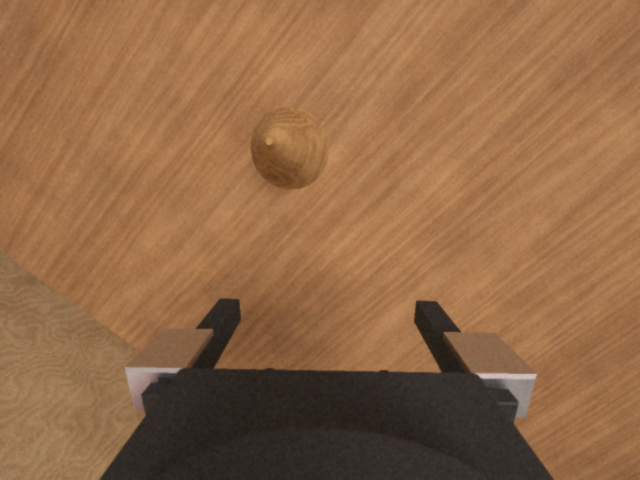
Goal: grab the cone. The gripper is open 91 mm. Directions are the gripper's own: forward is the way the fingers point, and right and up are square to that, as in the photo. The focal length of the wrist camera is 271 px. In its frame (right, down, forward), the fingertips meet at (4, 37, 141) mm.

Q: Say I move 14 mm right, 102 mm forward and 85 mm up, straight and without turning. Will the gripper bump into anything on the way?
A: Yes

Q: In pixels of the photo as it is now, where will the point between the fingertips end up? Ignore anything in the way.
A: (344, 148)

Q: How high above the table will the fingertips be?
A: 17 mm

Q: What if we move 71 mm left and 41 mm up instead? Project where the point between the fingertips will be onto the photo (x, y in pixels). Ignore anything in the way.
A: (181, 233)

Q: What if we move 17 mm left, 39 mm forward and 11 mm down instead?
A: (301, 294)

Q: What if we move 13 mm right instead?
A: (351, 309)

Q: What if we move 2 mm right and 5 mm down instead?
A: (331, 318)

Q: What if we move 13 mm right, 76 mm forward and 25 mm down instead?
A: (342, 289)

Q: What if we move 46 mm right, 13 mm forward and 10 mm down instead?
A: (407, 313)

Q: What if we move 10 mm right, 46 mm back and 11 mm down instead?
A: (352, 401)

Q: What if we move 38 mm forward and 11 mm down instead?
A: (326, 294)
